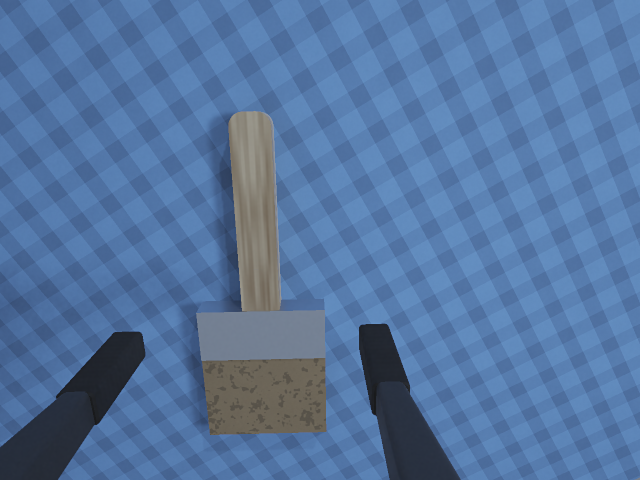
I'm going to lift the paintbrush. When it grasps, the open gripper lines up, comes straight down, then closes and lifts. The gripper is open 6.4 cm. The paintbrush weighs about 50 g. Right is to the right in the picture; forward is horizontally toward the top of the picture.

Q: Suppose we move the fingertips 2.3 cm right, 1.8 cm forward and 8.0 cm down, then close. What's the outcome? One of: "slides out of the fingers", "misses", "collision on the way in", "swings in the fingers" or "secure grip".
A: collision on the way in

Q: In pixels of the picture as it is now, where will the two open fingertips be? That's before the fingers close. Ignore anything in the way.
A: (253, 221) and (389, 218)

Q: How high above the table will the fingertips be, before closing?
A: 0.4 cm
